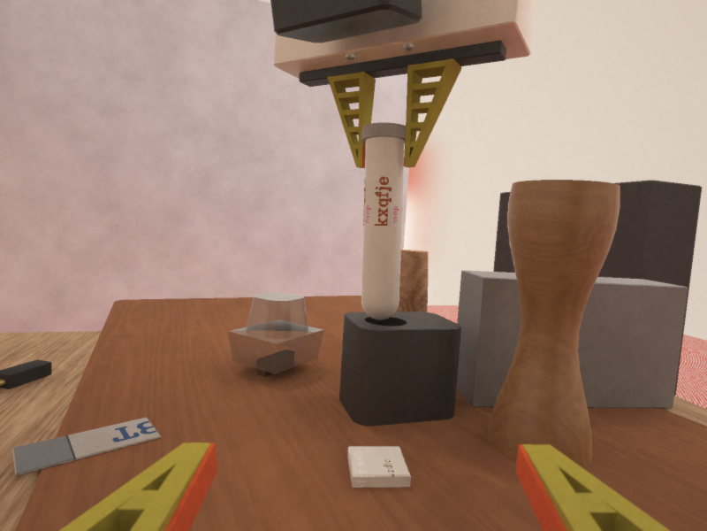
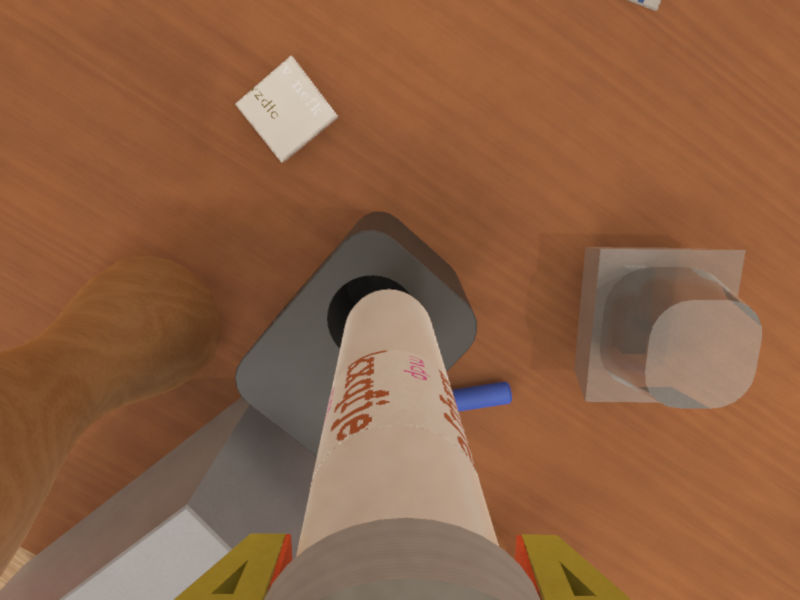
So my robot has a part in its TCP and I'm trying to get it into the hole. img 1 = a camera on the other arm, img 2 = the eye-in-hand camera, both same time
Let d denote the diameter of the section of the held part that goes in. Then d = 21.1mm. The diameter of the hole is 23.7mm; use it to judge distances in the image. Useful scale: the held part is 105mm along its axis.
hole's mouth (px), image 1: (385, 320)
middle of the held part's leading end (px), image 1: (379, 319)
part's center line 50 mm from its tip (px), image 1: (382, 229)
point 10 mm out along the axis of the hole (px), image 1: (386, 303)
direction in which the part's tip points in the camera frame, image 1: [-0.03, 1.00, 0.06]
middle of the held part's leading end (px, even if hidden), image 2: (388, 321)
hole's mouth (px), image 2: (372, 319)
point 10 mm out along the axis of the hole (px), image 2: (370, 331)
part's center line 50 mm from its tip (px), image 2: (391, 405)
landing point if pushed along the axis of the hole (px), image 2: (388, 320)
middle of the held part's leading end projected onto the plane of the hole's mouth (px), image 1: (379, 319)
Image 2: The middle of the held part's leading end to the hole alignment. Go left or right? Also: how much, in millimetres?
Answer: left, 4.0 mm
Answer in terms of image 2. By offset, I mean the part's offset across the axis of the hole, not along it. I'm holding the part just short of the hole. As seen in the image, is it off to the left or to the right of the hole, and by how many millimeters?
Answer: To the right, 4.0 mm
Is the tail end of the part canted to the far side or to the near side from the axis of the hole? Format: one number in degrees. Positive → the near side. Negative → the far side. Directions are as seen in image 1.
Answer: -1
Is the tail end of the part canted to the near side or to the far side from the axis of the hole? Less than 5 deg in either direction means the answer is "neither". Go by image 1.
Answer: neither
